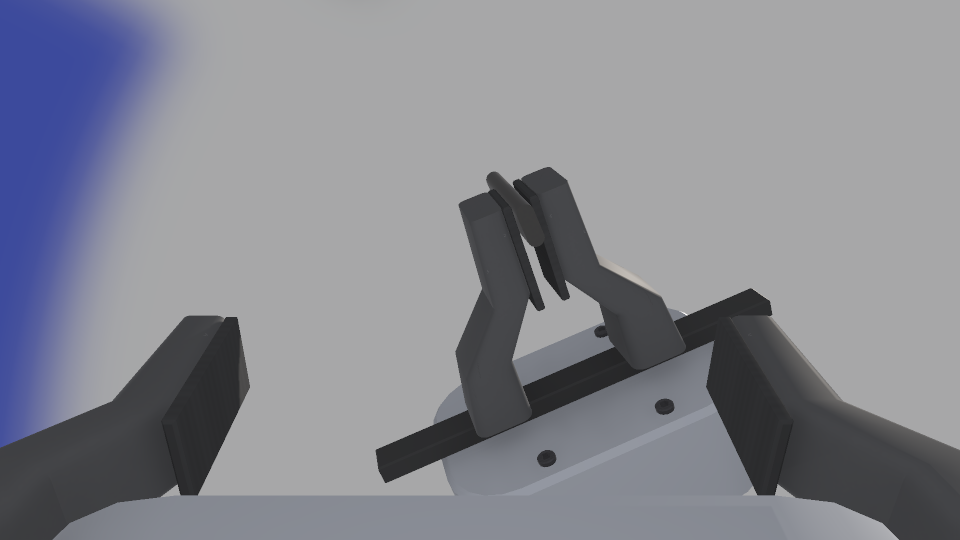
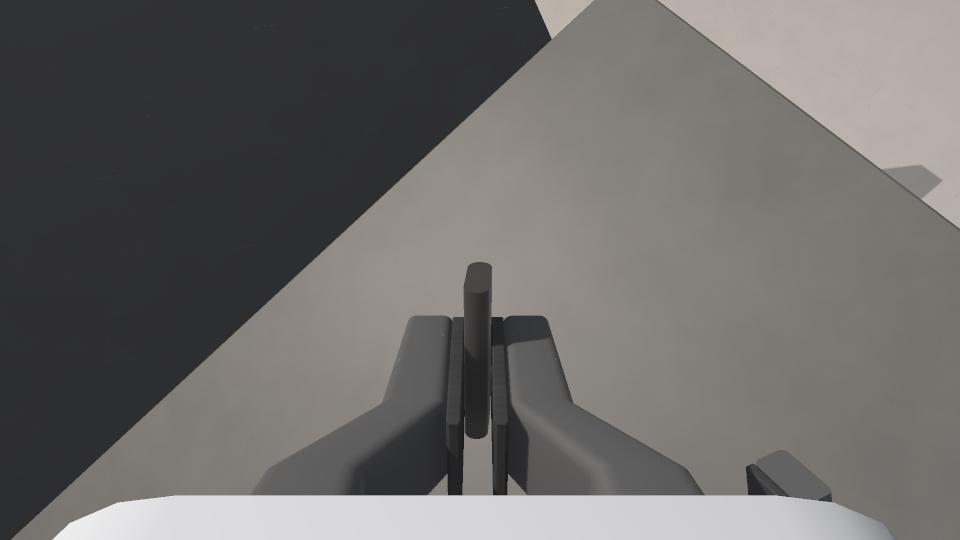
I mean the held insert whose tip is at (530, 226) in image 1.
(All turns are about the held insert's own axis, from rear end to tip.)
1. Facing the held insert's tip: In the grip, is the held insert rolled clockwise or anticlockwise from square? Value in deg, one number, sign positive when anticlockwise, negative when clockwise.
4.5
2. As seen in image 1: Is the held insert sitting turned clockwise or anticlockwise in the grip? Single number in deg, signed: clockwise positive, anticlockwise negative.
-4.5
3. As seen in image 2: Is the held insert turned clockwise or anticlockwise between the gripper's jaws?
Clockwise
